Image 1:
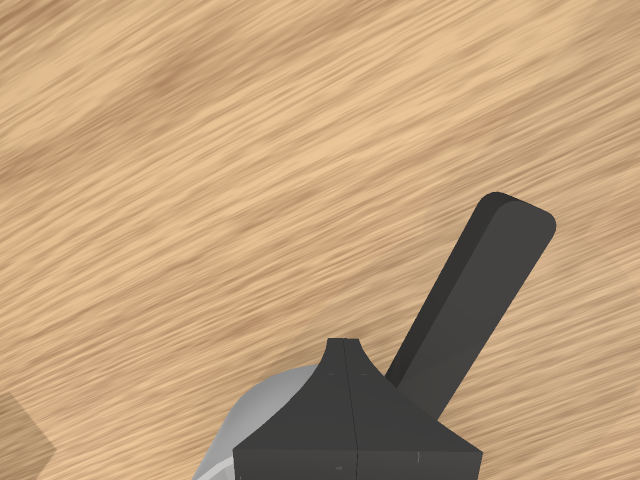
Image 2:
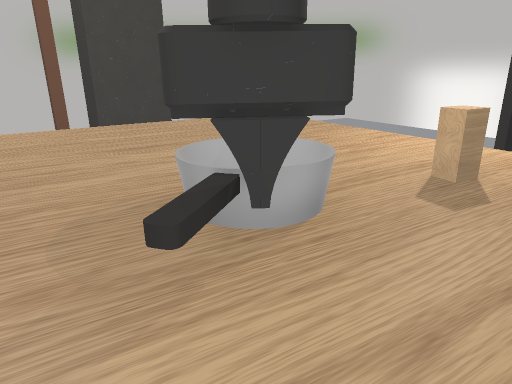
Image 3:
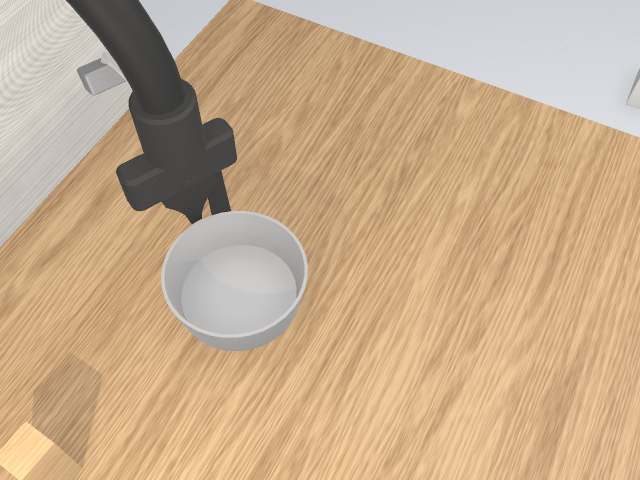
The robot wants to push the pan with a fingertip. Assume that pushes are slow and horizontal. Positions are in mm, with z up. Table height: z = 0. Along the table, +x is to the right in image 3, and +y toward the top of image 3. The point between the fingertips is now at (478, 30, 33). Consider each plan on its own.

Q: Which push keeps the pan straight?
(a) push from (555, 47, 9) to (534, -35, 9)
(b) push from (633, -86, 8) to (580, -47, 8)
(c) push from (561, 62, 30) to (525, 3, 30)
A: (a)

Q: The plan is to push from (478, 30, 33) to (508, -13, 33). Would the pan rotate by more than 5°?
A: No.

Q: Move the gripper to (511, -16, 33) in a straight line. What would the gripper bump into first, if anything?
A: The pan

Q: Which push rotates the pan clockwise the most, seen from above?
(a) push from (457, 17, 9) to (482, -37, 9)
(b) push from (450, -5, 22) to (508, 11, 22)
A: (b)

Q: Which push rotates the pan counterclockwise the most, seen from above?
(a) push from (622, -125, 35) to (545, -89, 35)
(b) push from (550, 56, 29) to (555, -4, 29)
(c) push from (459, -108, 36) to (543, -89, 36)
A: (c)
